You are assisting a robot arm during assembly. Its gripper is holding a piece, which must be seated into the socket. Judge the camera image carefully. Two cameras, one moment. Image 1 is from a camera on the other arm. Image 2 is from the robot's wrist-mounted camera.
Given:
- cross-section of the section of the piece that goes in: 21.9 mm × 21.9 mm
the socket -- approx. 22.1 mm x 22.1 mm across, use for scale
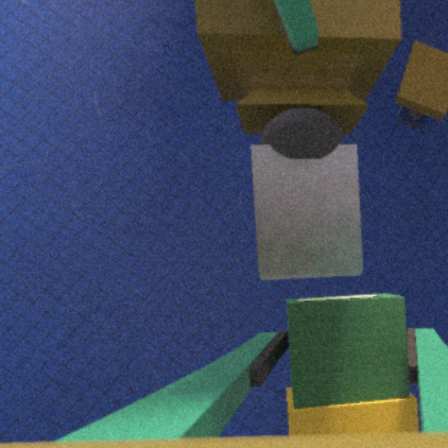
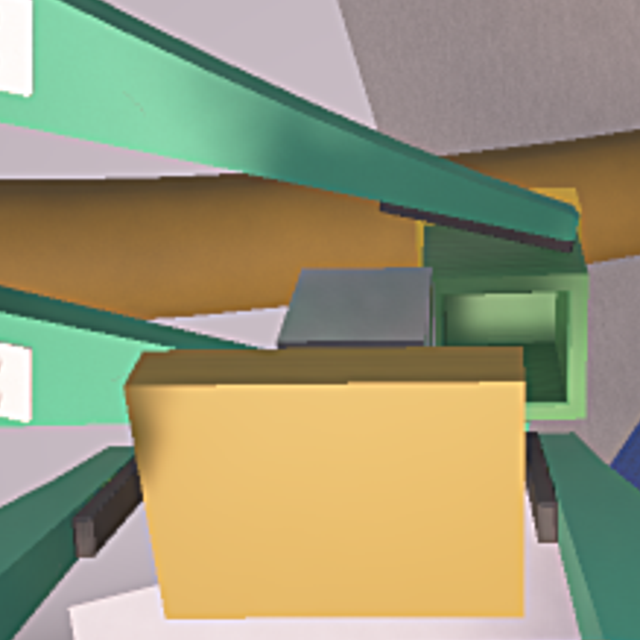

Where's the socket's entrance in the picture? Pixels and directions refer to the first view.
(341, 298)
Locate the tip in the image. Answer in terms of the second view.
(371, 324)
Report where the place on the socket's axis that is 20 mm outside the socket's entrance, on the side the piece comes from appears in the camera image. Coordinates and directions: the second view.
(511, 406)
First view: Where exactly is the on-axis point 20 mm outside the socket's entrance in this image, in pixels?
(337, 224)
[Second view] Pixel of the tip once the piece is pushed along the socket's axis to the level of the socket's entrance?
(373, 308)
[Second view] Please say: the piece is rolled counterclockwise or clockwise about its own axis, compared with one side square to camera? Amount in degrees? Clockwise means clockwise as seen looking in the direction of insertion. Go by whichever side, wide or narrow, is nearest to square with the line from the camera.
Counterclockwise, 14°
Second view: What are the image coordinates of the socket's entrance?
(506, 351)
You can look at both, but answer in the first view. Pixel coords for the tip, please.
(309, 275)
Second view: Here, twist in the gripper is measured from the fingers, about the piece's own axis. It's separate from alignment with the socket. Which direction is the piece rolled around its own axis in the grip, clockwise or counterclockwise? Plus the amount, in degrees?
0°
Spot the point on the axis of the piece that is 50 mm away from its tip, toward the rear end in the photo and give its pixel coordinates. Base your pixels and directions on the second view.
(338, 486)
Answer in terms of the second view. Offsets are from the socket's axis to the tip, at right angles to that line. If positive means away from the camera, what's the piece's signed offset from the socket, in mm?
-8.5 mm
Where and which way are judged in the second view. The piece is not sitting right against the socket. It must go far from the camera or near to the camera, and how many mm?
Far from the camera, by 8.5 mm.
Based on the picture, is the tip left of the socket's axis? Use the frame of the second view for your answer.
Yes
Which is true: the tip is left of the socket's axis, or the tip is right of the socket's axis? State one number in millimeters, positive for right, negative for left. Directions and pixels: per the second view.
-23.6
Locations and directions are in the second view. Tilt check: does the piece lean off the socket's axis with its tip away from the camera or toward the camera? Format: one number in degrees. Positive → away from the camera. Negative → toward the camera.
0
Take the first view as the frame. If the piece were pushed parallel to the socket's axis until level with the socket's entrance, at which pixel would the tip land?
(311, 303)
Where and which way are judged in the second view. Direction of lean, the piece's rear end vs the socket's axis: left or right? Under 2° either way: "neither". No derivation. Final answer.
Left
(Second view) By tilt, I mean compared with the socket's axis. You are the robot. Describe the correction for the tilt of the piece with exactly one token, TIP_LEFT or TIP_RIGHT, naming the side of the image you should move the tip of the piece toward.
TIP_LEFT
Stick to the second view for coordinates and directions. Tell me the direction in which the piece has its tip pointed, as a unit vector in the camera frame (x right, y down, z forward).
[0.03, -0.48, 0.88]
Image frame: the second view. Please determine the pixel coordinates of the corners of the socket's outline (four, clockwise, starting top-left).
(442, 296), (568, 292), (566, 402), (446, 406)
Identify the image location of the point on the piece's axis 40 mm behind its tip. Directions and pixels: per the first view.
(299, 98)
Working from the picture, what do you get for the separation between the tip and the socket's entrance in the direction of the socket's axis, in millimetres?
6.5 mm
